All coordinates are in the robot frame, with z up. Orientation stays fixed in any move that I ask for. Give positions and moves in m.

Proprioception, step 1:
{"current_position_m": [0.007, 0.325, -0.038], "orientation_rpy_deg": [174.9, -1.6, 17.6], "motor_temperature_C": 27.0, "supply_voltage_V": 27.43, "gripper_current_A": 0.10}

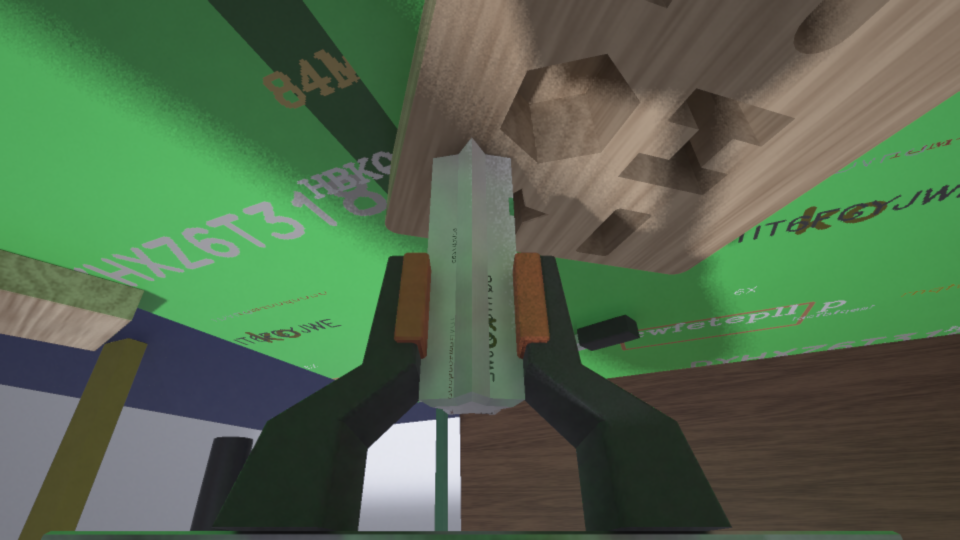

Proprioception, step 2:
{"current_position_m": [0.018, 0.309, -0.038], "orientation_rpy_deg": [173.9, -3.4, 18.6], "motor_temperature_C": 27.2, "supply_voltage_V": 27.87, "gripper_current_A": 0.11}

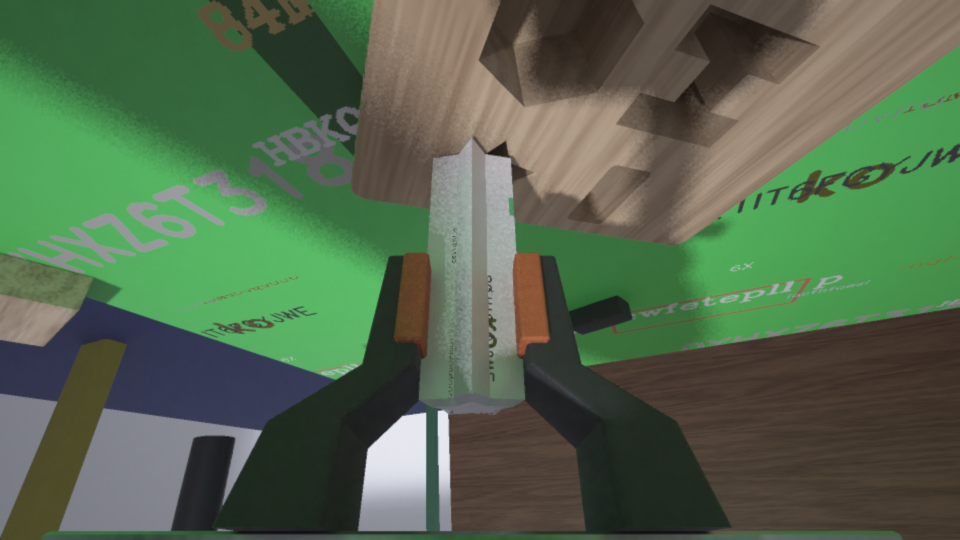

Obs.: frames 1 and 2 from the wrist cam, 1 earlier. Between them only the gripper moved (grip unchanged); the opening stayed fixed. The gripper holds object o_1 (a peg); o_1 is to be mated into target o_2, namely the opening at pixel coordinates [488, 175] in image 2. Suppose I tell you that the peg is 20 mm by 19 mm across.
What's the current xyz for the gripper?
[0.018, 0.309, -0.038]

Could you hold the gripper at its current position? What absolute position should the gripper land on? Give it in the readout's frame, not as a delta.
[0.018, 0.309, -0.038]

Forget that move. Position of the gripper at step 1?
[0.007, 0.325, -0.038]

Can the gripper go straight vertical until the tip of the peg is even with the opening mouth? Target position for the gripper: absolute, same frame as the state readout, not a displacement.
[0.018, 0.309, -0.039]
